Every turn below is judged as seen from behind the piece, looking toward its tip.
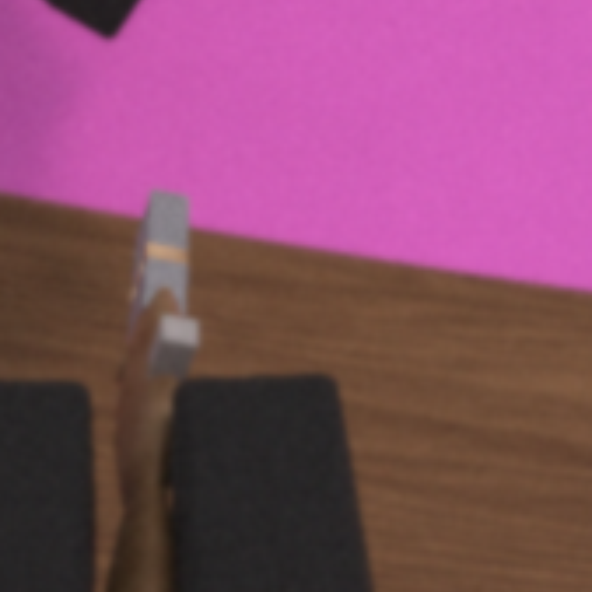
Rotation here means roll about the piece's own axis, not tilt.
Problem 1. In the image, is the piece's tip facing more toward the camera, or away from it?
away
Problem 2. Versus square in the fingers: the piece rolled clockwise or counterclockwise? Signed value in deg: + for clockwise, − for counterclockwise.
+13.5
